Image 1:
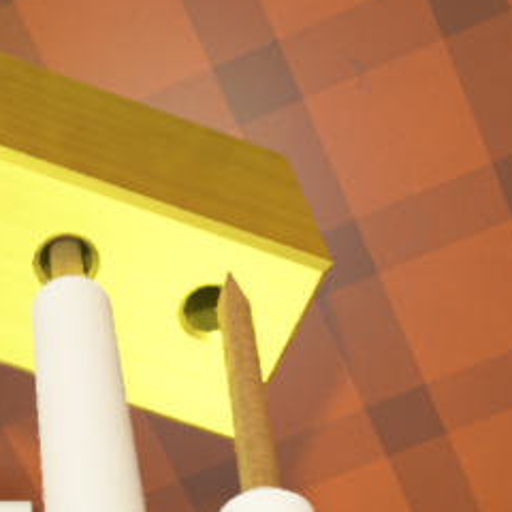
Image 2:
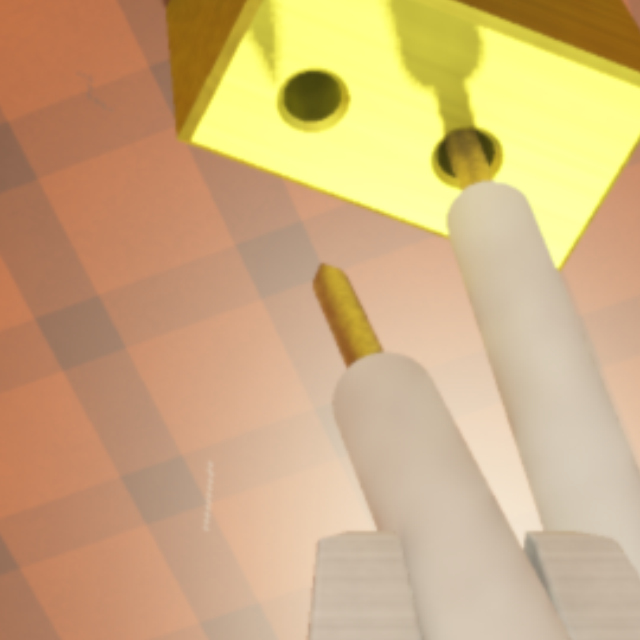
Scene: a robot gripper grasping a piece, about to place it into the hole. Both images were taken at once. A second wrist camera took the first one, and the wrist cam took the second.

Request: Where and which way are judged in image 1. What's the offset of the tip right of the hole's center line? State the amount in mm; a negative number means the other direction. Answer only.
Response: 2.9
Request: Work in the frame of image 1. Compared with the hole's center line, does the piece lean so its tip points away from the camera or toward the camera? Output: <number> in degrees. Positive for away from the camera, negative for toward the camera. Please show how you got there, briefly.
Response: If it were straight, the piece would be seen about 29° from end-on
It's seen about 43° from end-on
Its tail end leans 43 - 29 = 14° away from the camera, so its tip points toward the camera
=> -14
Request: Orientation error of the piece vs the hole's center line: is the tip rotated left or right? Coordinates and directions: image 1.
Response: right
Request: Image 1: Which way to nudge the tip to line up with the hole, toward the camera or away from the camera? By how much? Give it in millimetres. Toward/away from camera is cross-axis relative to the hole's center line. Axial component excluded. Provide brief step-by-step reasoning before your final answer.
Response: Image 1: tip at [229, 272], hole at [211, 312]
Image 2: tip at [322, 265], hole at [313, 100]
Let g be the gap along the axis, d the offset away from image 1's camera, and s the offset to the right in image 1
s ≈ 2.9 mm
In image 1 it looks -3.3 mm out along the axis: 0.5 g + 0.87 d - 0.01 s = -3.3
In image 2 it looks 15.2 mm out along the axis: 0.5 g - 0.86 d + 0.03 s = 15.2
Solving: g = 11.9 mm, d = -10.6 mm
=> away, 10.6 mm
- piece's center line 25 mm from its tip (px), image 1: [258, 468]
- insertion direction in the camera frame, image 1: [0.00, -0.38, 0.92]
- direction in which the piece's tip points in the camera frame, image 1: [0.02, -0.61, 0.79]
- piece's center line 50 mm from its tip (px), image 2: [439, 522]
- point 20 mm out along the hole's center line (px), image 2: [339, 213]
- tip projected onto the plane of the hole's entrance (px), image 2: [308, 197]
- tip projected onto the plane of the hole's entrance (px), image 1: [213, 220]
